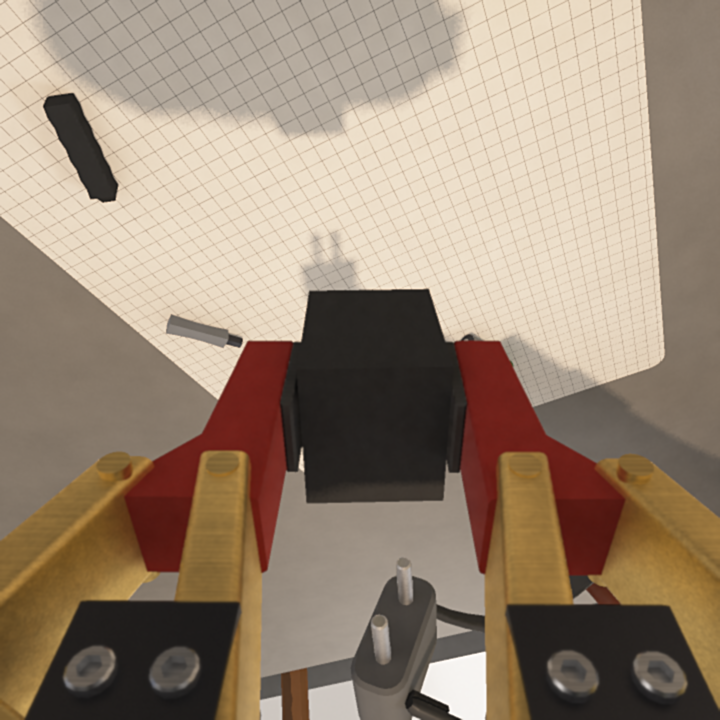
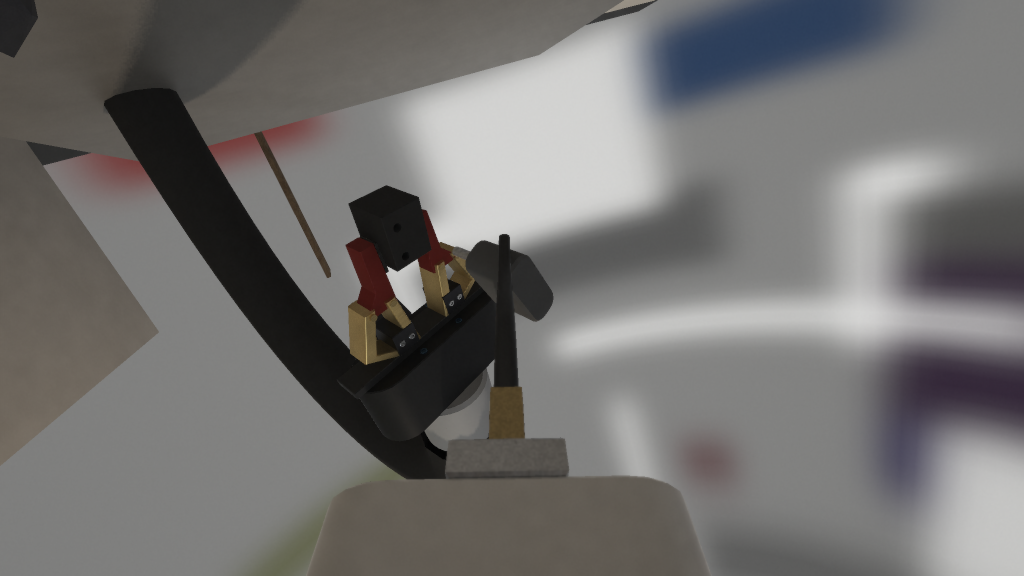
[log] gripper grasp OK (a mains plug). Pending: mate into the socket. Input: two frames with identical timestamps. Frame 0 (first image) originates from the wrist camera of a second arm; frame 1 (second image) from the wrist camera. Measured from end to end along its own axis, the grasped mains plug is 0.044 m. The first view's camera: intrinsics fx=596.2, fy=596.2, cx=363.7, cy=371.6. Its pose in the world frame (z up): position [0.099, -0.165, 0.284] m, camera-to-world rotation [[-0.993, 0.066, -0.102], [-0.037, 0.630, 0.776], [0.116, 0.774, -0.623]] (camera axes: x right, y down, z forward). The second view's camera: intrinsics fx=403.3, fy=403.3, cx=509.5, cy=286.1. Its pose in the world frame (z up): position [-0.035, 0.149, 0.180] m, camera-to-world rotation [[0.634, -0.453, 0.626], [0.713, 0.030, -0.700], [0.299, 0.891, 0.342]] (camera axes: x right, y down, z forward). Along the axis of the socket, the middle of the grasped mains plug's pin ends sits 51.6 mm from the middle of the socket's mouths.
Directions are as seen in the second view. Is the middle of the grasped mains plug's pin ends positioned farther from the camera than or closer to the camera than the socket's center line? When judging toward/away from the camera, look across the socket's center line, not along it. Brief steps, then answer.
The second view: tip at [465, 262], socket at [401, 242]
The first view: tip at [391, 590], socket at [397, 452]
Let g be the gap along the axis, d the offset away from the second view's camera, and s the offset downward in the second view
s ≈ -4.6 mm
In the second view it looks 30.8 mm out along the axis: 0.67 g + 0.74 d + 0.01 s = 30.8
In the first view it looks -0.7 mm across the axis (right is positive): -0.6 d + 0.8 s = -0.7
Solving: g = 51.5 mm, d = -5.0 mm
Final answer: closer

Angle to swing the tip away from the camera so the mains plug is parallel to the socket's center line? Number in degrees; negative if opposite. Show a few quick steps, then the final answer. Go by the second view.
Tip at [465, 262]
30 mm back along its center line: [509, 281]
If it were straight, that would be at [513, 284]
The difference has a component of 4.6 px closer to the camera
At about 1.19 px/mm, that's 4.6 / 1.19 = 3.9 mm
Its tail end leans asin(3.9 / 30) = 7° that way, so its tip points farther from the camera
Final answer: -7

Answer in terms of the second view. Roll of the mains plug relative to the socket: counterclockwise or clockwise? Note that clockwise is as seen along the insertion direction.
counterclockwise

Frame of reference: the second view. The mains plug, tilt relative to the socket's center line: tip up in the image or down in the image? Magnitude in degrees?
down, 1 degree

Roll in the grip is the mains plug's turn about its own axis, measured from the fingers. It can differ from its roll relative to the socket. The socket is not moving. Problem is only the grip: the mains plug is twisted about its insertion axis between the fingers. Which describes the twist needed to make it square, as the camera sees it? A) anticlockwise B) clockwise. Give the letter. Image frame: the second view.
B

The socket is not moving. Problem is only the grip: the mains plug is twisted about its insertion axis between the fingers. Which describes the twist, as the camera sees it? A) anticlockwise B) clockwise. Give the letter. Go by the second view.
A

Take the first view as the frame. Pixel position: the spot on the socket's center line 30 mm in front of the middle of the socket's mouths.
[395, 552]

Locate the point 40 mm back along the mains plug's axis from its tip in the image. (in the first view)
[398, 668]

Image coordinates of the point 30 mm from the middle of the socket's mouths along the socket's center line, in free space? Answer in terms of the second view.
[437, 259]

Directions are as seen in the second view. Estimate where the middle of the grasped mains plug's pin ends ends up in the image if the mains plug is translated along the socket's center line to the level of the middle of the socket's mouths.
[398, 231]

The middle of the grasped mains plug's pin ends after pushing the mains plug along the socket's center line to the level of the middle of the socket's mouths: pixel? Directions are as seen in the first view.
[395, 434]
